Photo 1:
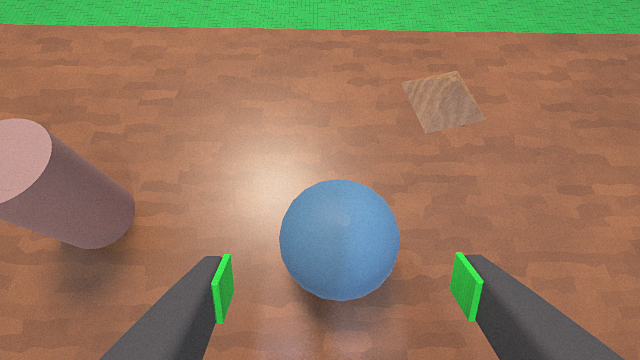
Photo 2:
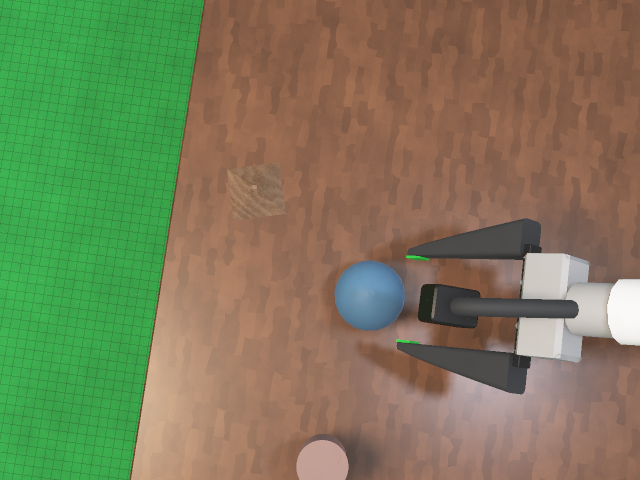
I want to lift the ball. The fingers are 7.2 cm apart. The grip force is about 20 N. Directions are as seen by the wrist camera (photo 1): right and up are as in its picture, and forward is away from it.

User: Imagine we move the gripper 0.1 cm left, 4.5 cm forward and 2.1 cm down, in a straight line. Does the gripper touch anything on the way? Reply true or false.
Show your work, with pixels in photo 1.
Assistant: Path of the gripper's tip: (343, 271) to (334, 288)
Height above the table: 10.5 cm to 5.6 cm
Nothing is in the way.
Answer: false
